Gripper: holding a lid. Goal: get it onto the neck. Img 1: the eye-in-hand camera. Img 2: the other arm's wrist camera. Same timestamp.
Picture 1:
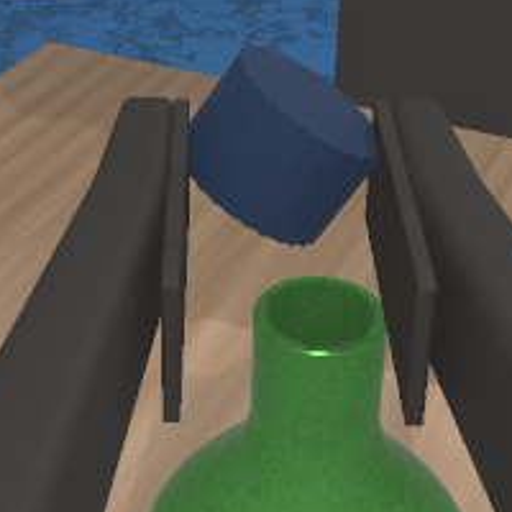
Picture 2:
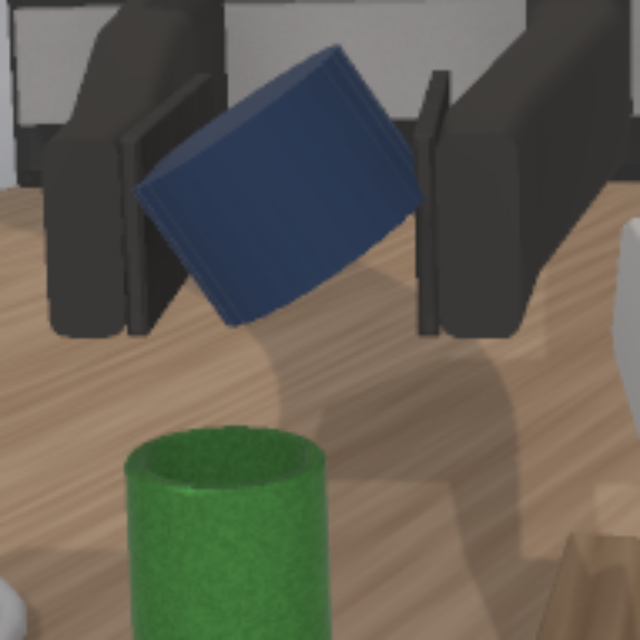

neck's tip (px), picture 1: (320, 312)
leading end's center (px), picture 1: (248, 187)
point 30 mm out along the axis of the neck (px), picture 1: (331, 115)
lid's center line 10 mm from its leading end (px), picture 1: (292, 128)
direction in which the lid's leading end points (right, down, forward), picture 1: [-0.54, 0.76, 0.36]
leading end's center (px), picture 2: (329, 252)
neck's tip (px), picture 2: (224, 456)
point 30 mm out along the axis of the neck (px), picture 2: (212, 129)
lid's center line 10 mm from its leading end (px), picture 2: (264, 159)
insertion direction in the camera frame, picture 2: [0.04, 0.99, 0.11]
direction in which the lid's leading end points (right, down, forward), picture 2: [0.57, 0.82, 0.04]
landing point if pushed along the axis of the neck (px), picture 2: (335, 461)
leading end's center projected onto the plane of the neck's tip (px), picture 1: (245, 307)

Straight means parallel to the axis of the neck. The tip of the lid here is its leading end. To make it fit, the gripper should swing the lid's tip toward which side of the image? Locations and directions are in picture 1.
Right

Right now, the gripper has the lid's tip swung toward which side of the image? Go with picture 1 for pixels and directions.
Left

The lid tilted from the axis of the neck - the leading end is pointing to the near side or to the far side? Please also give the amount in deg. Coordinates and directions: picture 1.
near side, 5°

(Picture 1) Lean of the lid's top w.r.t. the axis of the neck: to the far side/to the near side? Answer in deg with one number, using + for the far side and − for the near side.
+5
